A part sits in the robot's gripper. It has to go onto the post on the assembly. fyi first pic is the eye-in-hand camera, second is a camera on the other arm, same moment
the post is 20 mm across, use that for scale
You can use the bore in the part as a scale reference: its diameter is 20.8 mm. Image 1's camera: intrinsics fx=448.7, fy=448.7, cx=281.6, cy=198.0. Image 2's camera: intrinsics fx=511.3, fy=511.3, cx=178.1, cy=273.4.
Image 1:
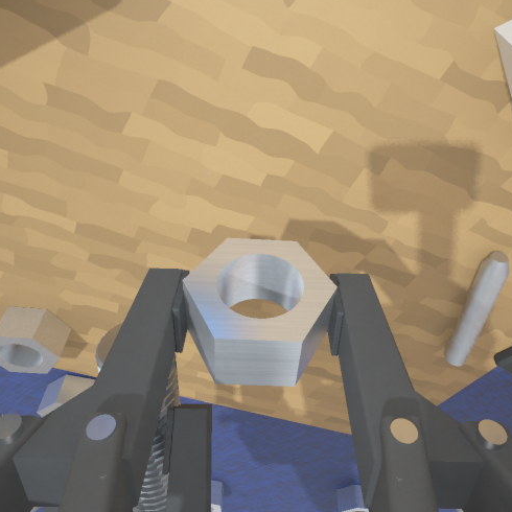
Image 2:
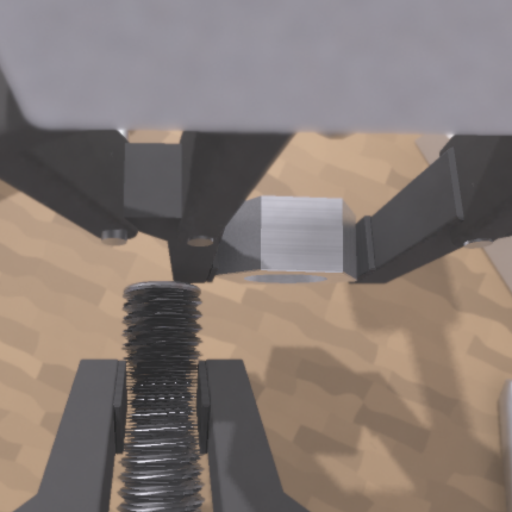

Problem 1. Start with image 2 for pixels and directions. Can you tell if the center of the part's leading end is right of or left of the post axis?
Right

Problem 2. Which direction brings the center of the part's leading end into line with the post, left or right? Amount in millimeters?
Left, 31 mm

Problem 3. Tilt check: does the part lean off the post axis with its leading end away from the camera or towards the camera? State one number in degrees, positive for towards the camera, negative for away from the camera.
-7

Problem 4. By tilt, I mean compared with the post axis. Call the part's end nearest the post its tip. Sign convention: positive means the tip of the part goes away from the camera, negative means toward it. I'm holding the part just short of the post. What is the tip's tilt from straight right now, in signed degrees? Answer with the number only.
7

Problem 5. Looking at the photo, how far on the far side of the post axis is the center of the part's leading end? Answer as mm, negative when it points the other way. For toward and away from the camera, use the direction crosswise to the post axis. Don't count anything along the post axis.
+6

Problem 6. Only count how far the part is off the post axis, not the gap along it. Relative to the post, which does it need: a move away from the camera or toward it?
toward

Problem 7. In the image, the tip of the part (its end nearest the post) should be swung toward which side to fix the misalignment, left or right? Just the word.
right

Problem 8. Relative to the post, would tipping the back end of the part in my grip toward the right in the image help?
No
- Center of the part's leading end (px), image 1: (257, 329)
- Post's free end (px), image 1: (135, 343)
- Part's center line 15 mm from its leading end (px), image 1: (260, 289)
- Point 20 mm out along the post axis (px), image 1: (126, 281)
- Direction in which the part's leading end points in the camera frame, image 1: [-0.08, 0.81, 0.58]
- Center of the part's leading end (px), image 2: (284, 279)
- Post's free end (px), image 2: (162, 289)
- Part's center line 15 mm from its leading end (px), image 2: (285, 221)
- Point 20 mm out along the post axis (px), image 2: (162, 212)
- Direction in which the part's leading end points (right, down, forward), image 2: [-0.03, 0.99, -0.12]
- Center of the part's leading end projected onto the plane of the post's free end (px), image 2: (285, 291)
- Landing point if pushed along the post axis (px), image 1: (257, 338)
